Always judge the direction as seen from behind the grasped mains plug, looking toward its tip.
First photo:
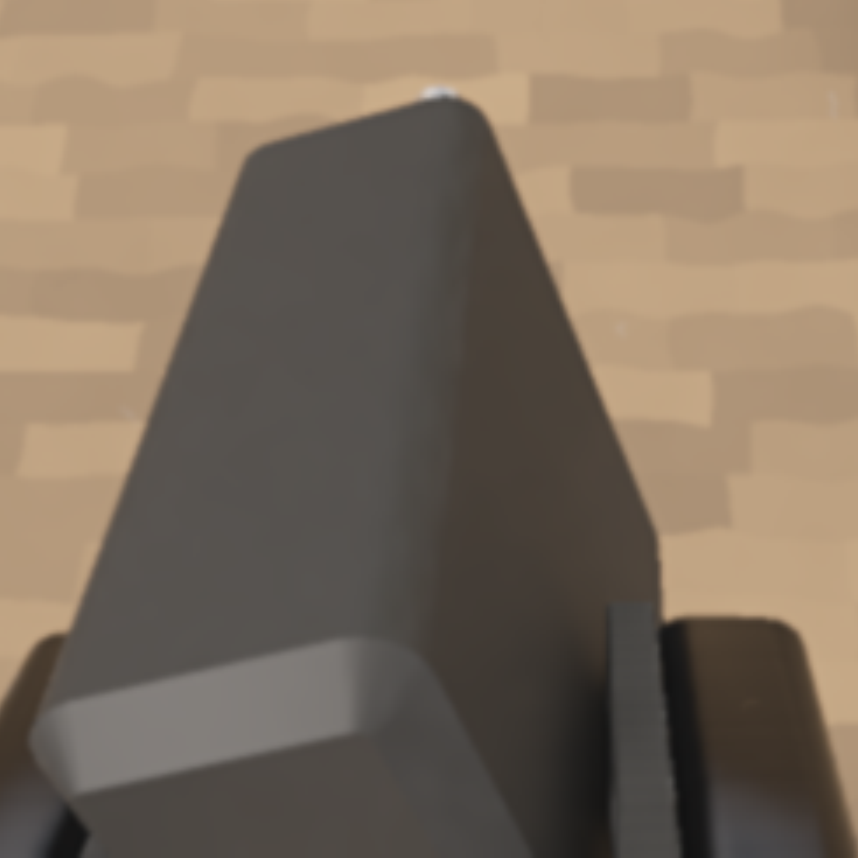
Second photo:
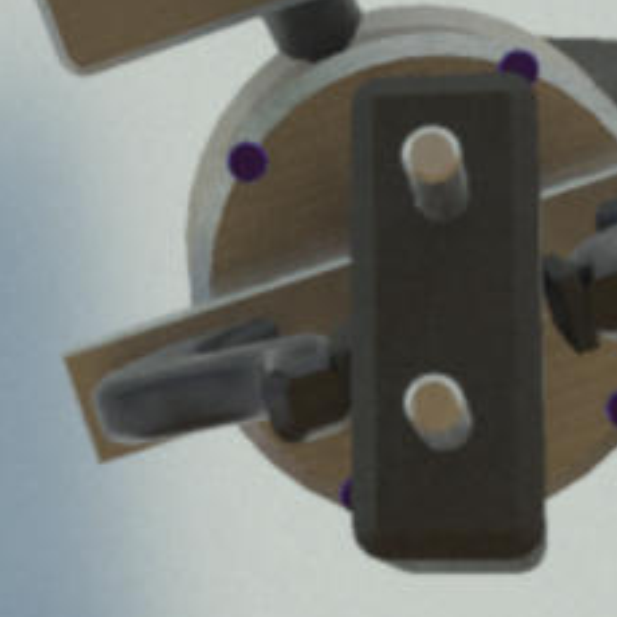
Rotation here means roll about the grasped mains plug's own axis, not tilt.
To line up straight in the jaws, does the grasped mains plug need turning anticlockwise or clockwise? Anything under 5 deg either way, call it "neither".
Clockwise
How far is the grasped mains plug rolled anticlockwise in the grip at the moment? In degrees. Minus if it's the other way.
17.4
